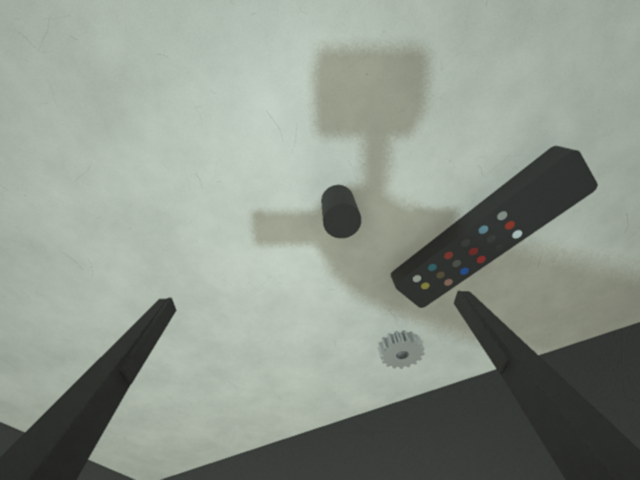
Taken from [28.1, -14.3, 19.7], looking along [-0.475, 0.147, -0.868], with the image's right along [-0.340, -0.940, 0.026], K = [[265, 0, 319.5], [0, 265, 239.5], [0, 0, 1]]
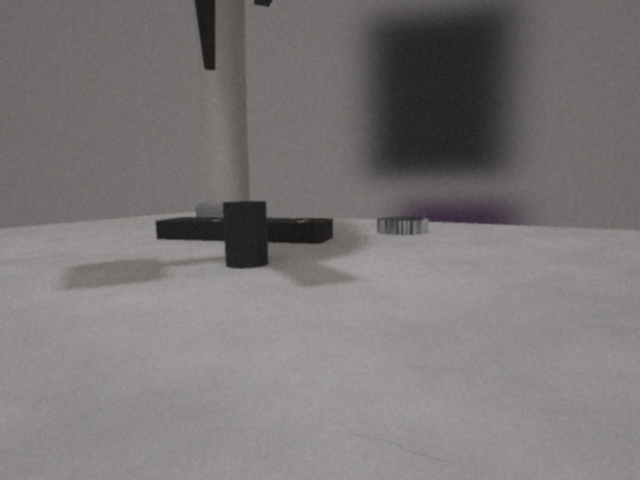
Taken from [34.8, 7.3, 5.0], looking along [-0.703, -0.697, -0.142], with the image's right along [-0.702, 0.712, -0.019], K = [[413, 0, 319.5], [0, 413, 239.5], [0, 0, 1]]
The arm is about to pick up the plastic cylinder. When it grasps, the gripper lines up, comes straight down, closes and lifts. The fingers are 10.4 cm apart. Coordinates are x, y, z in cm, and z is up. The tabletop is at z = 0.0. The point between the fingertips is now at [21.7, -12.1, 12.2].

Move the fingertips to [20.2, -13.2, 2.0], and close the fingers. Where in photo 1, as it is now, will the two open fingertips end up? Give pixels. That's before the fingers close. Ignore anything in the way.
[263, 213] and [406, 211]

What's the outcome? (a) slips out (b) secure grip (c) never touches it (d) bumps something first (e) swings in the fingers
b

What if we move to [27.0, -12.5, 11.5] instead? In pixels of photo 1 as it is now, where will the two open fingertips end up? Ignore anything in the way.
[88, 153] and [442, 148]

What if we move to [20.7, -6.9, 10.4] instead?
[110, 319] and [329, 314]

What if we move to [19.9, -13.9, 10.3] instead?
[251, 289] and [480, 284]

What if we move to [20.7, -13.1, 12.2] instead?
[213, 314] and [484, 307]
